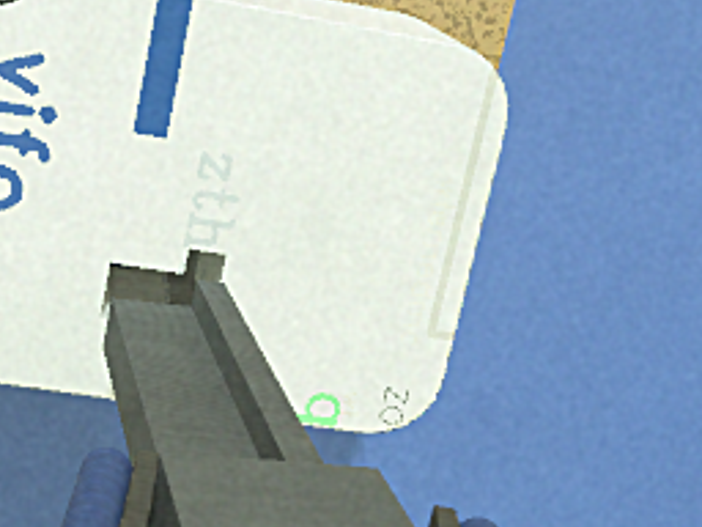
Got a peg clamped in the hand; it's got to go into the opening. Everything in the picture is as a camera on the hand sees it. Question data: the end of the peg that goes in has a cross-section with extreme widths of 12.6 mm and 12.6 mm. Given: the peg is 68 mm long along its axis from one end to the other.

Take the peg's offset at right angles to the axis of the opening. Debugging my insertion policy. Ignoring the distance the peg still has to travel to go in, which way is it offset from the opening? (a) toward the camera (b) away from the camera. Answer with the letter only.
a

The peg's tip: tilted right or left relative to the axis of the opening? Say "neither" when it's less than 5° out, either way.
Left

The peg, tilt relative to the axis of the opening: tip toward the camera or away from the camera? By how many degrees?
Toward, 1°

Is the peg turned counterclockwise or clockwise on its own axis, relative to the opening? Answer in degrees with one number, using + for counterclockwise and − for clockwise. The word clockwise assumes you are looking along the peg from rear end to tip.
0

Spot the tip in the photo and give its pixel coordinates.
[160, 326]

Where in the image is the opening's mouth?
[160, 298]

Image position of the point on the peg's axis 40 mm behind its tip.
[229, 509]

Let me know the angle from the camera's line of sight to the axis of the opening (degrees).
21°

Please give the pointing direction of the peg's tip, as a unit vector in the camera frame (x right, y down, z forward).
[-0.23, -0.24, 0.94]

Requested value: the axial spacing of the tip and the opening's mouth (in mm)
12.3 mm

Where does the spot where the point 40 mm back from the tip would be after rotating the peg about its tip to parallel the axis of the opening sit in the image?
[175, 507]

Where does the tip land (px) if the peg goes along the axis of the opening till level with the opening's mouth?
[157, 289]

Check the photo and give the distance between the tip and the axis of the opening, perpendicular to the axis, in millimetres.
1.3 mm
